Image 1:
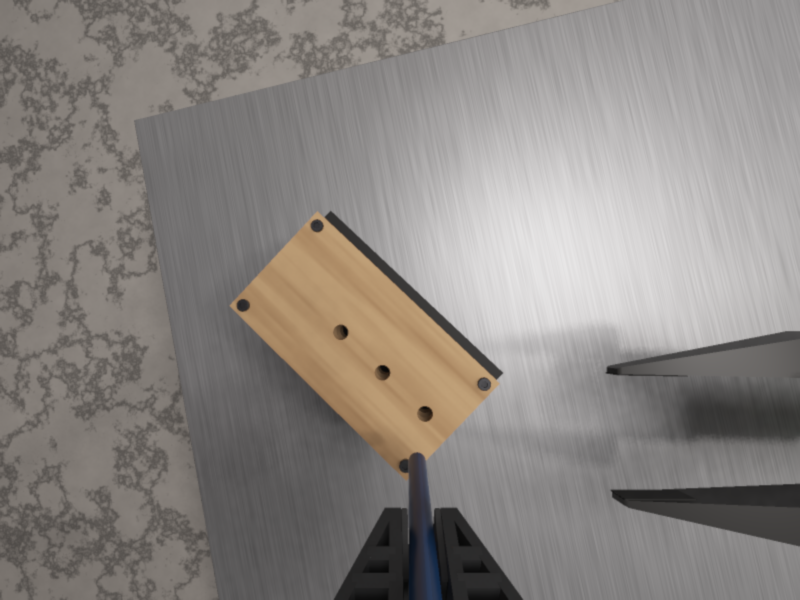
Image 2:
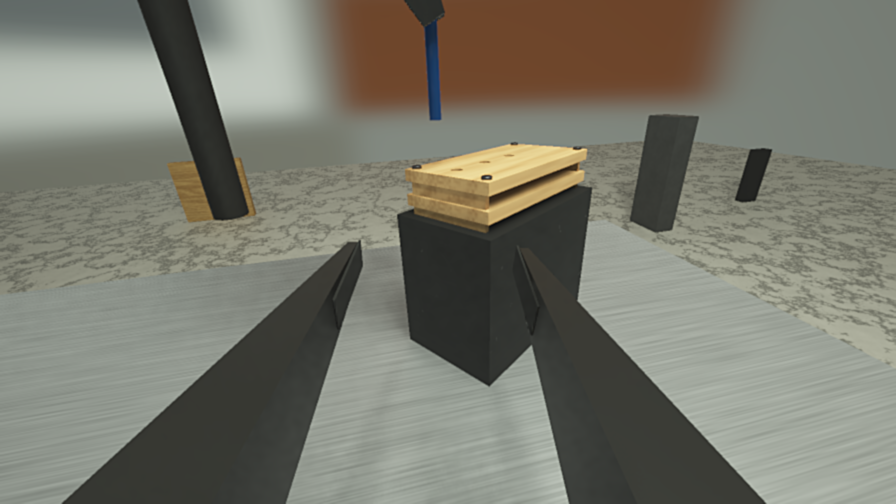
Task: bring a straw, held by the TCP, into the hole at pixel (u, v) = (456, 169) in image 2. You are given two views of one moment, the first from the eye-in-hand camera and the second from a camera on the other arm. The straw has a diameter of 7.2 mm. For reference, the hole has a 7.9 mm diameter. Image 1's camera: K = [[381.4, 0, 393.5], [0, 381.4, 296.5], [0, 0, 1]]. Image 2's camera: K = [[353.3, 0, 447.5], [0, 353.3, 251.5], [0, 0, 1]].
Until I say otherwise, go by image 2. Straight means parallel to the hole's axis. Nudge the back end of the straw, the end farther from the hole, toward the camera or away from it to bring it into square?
Away from it

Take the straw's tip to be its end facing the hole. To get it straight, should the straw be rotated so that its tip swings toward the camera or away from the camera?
Toward the camera

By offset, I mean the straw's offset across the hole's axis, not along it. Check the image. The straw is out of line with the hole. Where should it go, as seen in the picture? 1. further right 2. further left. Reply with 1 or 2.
1

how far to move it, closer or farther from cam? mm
closer, 3.5 mm

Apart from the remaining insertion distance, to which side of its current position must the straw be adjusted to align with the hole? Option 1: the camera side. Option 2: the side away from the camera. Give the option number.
1
